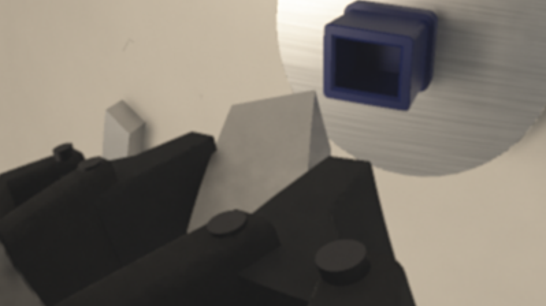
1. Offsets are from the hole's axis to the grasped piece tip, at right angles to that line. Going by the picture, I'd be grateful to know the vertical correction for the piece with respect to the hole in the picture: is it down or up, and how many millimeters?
Down, 1 mm

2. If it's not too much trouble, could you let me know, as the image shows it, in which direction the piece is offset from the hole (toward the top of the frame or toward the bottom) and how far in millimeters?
Toward the top of the frame, 1 mm

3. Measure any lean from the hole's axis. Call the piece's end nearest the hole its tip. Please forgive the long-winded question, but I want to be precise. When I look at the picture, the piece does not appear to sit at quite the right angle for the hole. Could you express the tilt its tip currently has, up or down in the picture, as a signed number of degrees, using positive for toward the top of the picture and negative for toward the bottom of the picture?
+6°

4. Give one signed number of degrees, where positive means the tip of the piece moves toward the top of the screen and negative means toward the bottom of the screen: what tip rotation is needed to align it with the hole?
-6

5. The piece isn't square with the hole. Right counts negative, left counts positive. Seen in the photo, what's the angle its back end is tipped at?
-20°

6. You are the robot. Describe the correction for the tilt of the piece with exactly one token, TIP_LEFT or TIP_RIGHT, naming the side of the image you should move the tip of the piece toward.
TIP_RIGHT

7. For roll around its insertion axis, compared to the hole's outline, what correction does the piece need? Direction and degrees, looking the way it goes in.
Clockwise 12°

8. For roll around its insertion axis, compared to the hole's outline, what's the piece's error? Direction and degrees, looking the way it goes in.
Counterclockwise 12°

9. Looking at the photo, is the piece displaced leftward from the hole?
Yes
